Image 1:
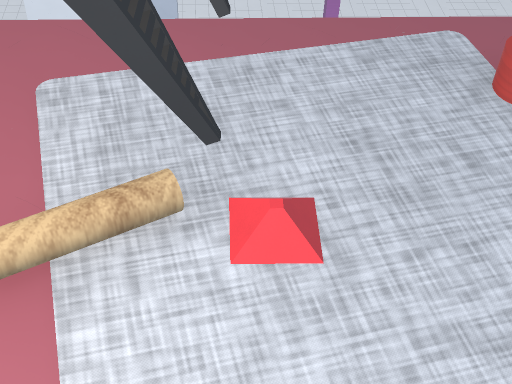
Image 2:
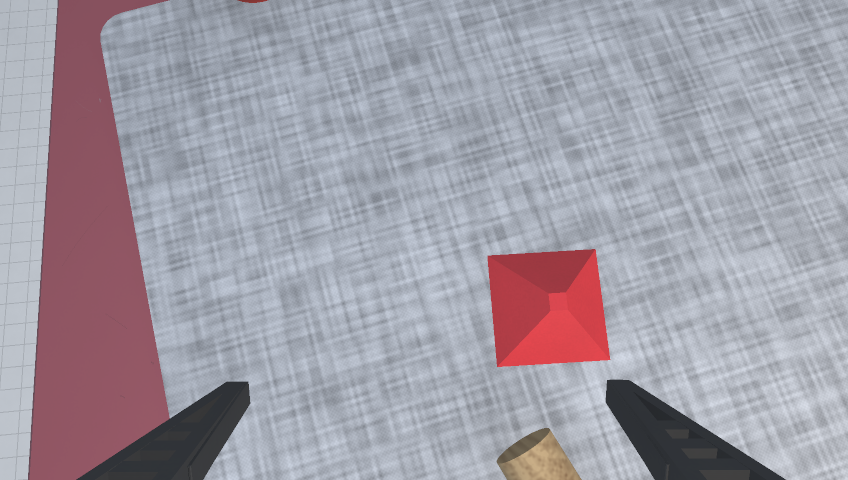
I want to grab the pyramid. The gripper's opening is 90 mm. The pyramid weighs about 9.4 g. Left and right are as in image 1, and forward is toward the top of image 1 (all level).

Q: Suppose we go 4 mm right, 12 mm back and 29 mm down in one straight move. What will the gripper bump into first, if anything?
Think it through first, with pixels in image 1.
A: Path of the gripper's tip: (219, 68) to (227, 135)
Height above the table: 55 mm to 27 mm
Nothing is in the way.
Answer: Nothing
